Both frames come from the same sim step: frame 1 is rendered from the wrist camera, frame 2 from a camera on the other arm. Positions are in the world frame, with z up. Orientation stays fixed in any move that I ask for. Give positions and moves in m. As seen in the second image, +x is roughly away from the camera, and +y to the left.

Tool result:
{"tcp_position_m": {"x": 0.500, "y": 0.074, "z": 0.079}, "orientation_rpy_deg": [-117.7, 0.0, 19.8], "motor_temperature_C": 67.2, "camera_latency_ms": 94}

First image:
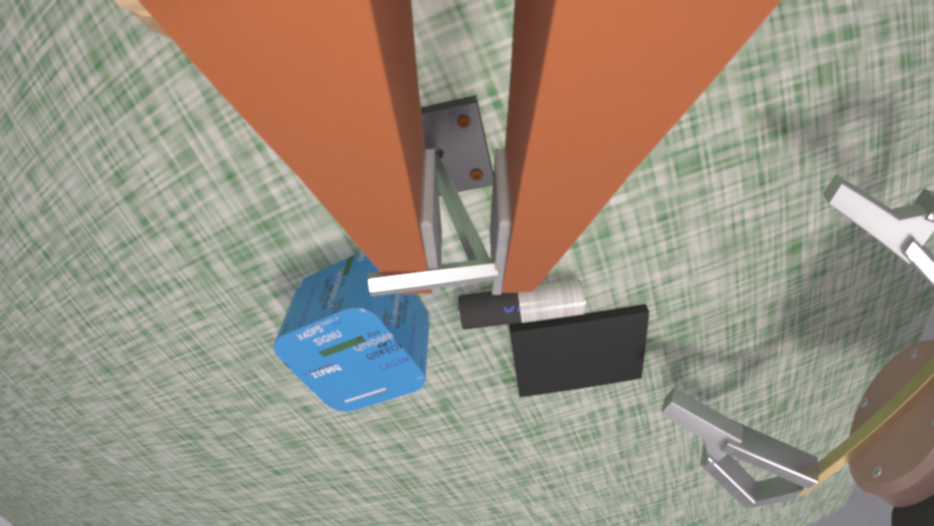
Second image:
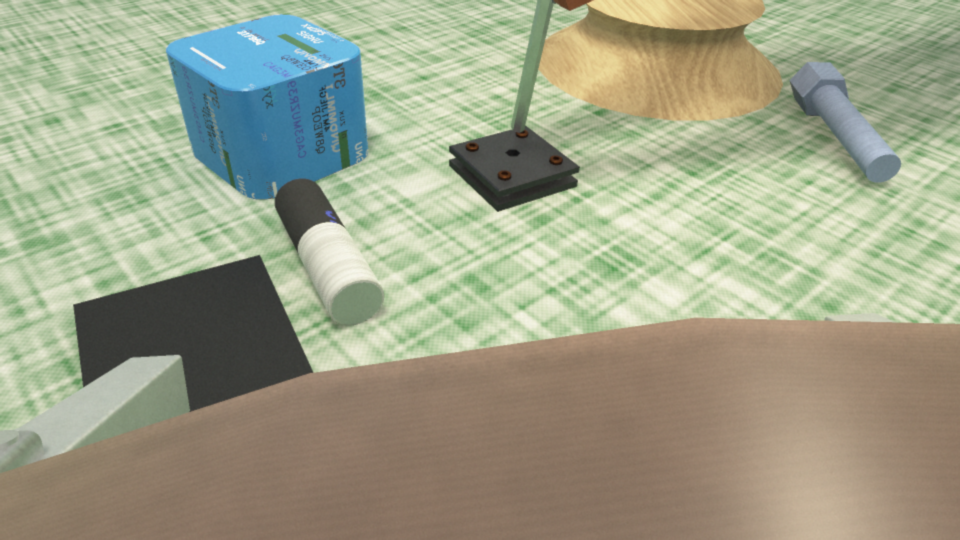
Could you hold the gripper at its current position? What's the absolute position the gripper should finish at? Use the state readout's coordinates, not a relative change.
{"x": 0.500, "y": 0.074, "z": 0.079}
